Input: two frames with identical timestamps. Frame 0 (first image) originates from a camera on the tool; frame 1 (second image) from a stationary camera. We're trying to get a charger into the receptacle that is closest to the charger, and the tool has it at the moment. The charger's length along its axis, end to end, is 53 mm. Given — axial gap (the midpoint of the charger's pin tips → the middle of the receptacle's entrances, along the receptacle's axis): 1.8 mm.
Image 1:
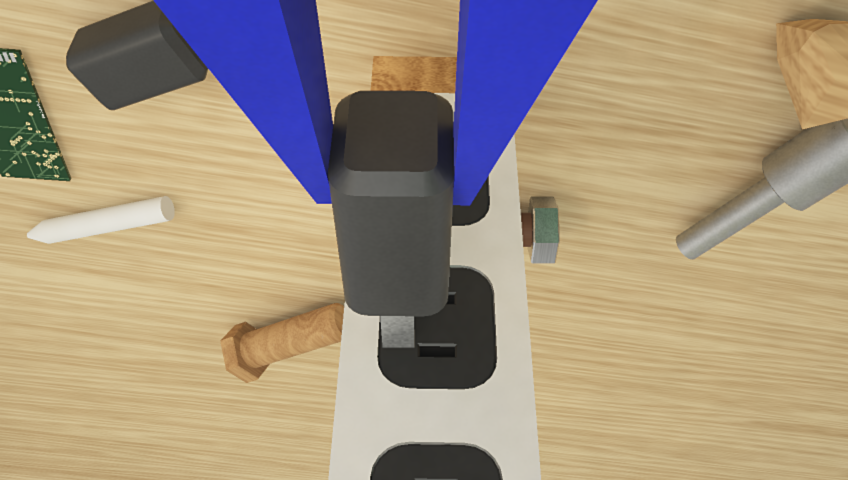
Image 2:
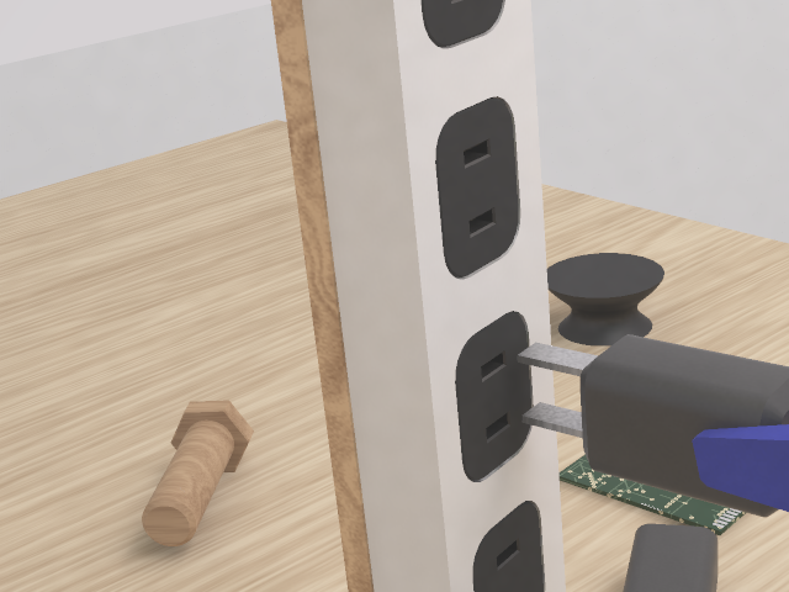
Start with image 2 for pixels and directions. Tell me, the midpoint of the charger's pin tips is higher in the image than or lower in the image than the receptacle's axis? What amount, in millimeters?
4.1 mm higher
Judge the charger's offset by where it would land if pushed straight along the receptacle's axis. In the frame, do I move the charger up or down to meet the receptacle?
down
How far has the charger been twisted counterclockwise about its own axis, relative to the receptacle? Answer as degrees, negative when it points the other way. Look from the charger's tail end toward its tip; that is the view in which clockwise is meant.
0
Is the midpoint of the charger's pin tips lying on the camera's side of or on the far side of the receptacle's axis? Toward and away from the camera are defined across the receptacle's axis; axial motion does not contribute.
far side
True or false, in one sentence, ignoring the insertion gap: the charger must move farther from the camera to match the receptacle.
False, it must not move farther from the camera.
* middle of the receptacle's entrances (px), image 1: (437, 323)
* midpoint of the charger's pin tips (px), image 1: (399, 318)
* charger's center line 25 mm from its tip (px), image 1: (396, 243)
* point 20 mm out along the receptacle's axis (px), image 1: (439, 266)
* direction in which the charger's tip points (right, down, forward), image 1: [0.00, 0.61, 0.79]
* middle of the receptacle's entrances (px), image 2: (496, 396)
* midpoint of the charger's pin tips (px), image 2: (527, 382)
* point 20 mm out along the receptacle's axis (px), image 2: (589, 420)
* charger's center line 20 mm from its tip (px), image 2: (620, 404)
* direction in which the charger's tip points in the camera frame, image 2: [-0.78, -0.16, 0.60]
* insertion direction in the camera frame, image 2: [-0.78, -0.16, 0.60]
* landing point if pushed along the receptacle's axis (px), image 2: (519, 380)
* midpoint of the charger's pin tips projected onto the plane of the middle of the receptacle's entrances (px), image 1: (399, 322)
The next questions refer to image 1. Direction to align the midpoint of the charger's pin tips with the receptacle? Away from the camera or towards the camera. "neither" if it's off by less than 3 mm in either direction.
neither
